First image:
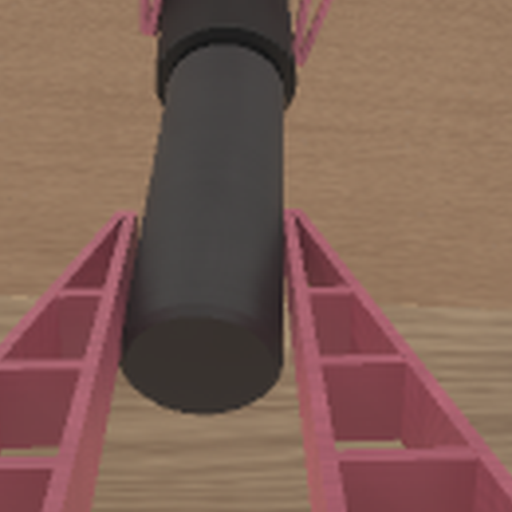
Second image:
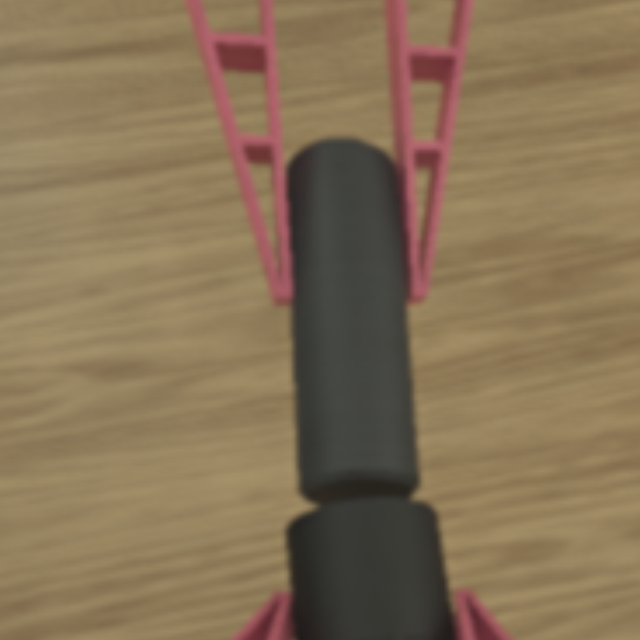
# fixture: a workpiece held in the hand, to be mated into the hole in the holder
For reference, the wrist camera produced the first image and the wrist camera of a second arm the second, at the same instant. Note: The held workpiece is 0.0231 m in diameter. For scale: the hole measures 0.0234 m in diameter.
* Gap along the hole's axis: 4.9 mm
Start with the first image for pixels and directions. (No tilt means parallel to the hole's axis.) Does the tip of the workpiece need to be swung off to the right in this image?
No.
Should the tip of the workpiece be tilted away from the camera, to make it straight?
No
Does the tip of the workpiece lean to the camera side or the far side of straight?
It leans to the far side, by 4°.
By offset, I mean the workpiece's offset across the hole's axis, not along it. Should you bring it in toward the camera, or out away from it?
Out away from it
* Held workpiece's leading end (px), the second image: (359, 495)
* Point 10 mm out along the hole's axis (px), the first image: (226, 115)
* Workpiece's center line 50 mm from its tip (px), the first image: (209, 269)
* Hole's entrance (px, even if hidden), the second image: (361, 523)
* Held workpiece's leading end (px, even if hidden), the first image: (226, 92)
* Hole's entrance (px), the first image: (226, 85)
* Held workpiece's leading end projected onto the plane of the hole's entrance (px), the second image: (362, 519)
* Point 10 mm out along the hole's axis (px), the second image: (355, 473)
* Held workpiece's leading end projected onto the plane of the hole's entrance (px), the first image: (226, 77)
